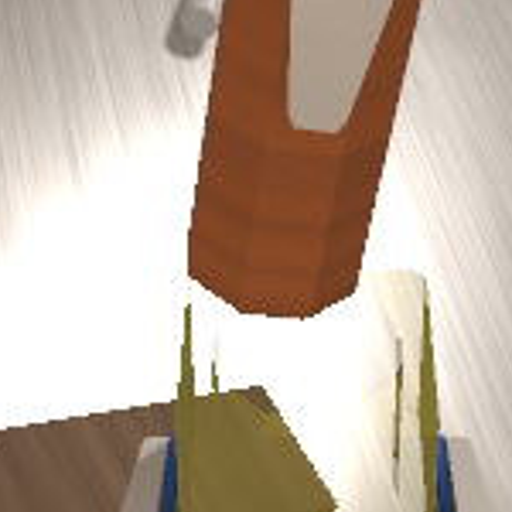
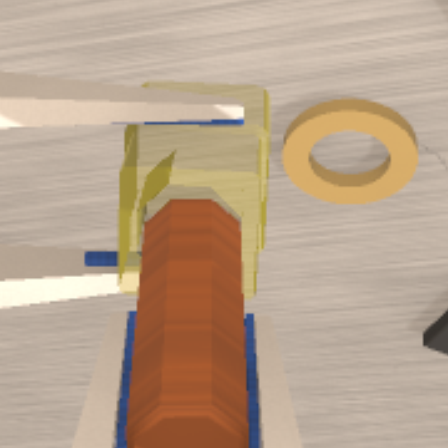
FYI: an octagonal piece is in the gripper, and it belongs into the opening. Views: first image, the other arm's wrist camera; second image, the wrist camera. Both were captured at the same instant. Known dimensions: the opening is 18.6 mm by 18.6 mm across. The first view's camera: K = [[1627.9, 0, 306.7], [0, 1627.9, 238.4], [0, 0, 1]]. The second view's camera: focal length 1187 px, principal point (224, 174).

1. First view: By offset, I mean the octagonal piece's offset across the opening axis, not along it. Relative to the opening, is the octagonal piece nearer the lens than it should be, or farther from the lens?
Farther
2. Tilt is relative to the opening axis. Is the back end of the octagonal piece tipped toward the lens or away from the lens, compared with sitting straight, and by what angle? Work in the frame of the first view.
Away from the lens, 3°
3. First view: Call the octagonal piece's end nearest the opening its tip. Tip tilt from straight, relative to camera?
3° toward the camera.
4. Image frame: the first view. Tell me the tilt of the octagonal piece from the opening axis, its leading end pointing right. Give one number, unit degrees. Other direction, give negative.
-9
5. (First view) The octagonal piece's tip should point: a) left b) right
b
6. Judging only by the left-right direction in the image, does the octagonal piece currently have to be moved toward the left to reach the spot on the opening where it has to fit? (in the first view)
No
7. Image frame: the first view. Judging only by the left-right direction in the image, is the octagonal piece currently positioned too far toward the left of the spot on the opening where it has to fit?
Yes
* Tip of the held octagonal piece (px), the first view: (268, 273)
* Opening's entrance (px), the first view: (307, 348)
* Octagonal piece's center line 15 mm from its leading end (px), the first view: (293, 142)
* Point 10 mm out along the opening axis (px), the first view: (307, 269)
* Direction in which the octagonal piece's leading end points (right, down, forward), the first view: [-0.16, 0.81, 0.56]
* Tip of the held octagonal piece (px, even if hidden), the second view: (193, 235)
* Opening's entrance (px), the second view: (188, 234)
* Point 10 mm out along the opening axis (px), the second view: (184, 258)
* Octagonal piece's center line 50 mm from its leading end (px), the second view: (188, 441)
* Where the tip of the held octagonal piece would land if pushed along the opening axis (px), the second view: (195, 215)
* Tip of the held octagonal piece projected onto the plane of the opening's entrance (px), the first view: (270, 340)
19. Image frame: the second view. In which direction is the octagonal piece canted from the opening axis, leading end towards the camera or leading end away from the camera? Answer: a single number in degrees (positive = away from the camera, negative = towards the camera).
-9
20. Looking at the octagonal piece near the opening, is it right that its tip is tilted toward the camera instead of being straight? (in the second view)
Yes
